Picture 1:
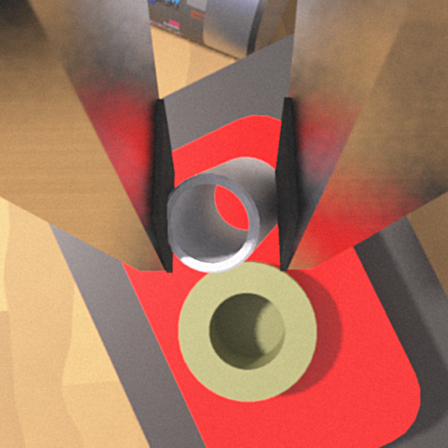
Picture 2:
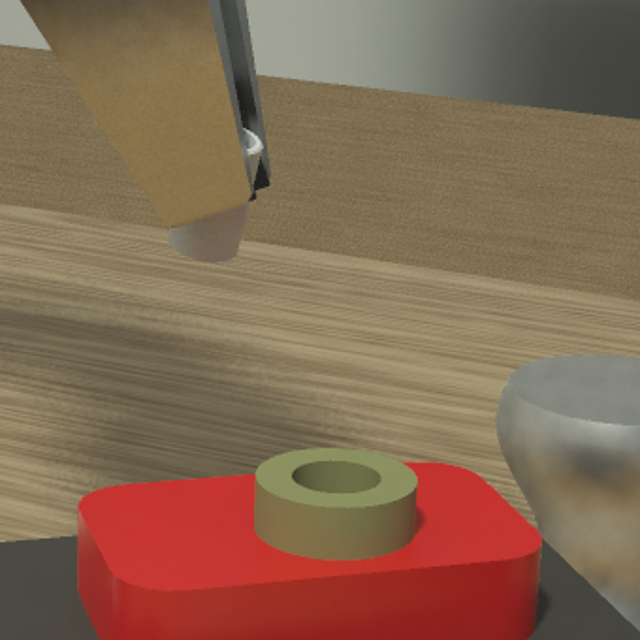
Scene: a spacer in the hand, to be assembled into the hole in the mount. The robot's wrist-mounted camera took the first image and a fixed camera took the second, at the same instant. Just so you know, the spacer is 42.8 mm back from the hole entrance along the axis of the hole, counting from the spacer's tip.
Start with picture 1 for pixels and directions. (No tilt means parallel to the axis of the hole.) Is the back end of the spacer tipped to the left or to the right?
left
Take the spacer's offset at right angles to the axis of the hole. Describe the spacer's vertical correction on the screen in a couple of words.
Move it down
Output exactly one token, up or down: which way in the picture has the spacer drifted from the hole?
up
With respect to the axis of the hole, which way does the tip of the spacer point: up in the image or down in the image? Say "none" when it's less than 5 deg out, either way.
up
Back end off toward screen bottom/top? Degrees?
Toward screen bottom, 12°
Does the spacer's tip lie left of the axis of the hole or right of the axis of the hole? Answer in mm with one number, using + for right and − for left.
1.9
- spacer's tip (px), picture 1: (246, 197)
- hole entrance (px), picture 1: (246, 331)
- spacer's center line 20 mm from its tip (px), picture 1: (213, 221)
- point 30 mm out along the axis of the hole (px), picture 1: (239, 354)
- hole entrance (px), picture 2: (336, 476)
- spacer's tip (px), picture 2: (203, 244)
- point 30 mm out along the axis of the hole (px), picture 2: (343, 325)
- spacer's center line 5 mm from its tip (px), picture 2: (208, 221)
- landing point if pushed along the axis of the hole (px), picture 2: (198, 461)
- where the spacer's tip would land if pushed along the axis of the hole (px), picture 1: (255, 209)
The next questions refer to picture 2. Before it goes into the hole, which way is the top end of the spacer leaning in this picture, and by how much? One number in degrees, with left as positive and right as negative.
-11°
